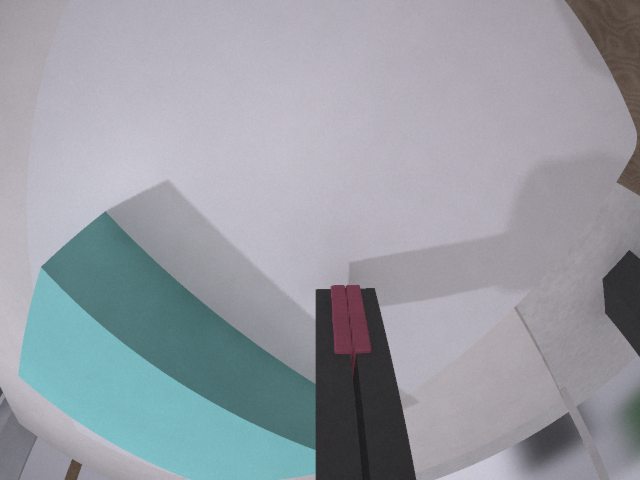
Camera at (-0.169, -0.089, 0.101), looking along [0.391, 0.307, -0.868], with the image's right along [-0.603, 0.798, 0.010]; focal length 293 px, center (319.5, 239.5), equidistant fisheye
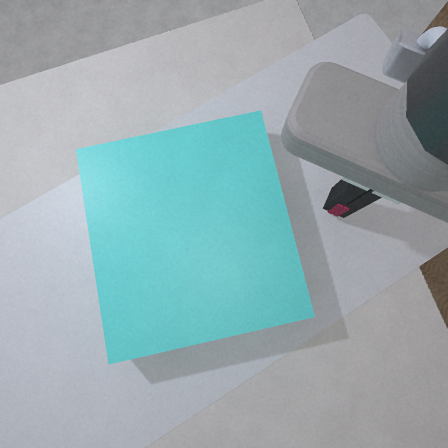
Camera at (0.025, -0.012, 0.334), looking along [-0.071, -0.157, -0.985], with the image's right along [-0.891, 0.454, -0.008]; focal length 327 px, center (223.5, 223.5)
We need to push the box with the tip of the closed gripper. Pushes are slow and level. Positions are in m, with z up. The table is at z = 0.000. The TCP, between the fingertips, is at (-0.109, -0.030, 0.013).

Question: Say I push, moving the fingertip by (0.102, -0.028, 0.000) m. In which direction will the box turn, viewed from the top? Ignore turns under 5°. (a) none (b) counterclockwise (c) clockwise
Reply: a

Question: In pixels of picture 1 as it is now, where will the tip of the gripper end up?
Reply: (194, 382)

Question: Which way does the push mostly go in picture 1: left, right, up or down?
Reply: left

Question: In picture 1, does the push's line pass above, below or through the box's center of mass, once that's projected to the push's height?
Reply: Through it
